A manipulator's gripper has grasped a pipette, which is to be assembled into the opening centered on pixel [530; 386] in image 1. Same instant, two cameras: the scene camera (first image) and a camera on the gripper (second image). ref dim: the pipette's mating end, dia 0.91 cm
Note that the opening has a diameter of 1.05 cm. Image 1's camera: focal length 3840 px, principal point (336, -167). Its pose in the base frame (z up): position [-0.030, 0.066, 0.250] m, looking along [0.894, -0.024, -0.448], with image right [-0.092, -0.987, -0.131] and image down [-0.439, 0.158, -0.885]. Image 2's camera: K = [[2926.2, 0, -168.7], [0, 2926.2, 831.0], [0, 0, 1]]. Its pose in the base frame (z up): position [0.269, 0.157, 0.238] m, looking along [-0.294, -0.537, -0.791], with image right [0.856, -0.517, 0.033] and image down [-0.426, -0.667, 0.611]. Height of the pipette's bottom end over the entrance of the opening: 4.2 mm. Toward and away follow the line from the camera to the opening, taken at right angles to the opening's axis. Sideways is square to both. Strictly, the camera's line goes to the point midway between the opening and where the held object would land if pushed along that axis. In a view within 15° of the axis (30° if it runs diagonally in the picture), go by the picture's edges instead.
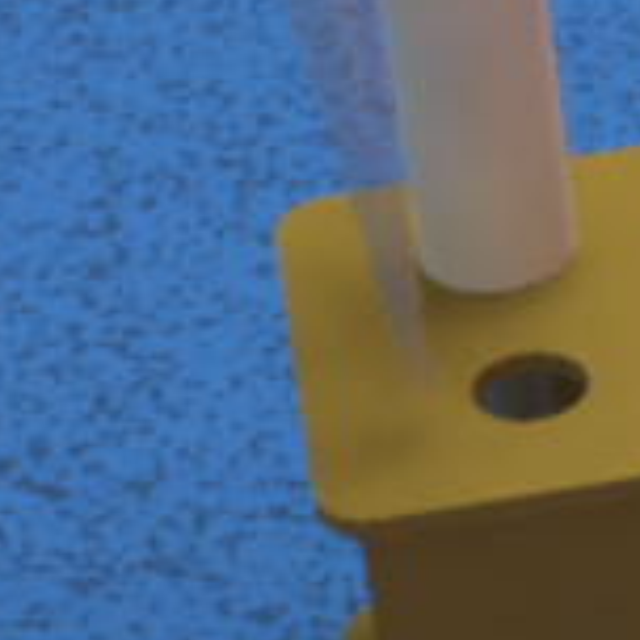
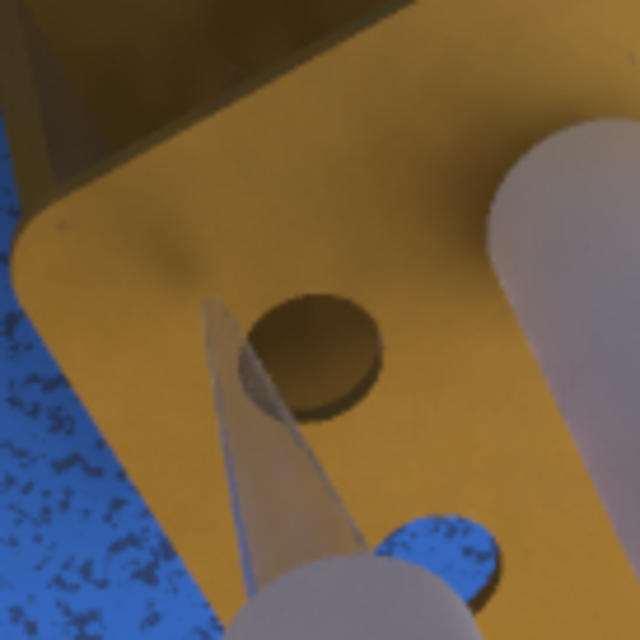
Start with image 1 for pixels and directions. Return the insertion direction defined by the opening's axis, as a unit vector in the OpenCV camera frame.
[0.13, 0.88, 0.45]
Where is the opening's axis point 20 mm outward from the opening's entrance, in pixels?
(504, 197)
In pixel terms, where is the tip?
(421, 389)
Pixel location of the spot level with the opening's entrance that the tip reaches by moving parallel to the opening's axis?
(427, 428)
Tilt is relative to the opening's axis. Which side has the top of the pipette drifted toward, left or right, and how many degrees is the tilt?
Left, 4°
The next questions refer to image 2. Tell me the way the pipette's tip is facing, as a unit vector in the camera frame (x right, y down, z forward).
[-0.03, -0.55, 0.84]
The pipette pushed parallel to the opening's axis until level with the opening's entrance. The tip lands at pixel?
(204, 281)
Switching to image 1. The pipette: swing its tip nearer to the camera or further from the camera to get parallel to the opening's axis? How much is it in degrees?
Further, 2°
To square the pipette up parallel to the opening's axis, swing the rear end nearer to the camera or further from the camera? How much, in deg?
Nearer, 2°
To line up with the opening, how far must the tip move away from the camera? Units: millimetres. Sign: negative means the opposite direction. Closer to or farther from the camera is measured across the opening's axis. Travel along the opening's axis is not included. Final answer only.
+4.1
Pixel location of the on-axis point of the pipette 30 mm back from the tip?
(352, 94)
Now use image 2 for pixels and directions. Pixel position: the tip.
(212, 309)
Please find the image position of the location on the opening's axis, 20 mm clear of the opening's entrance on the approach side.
(360, 505)
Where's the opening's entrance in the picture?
(311, 359)
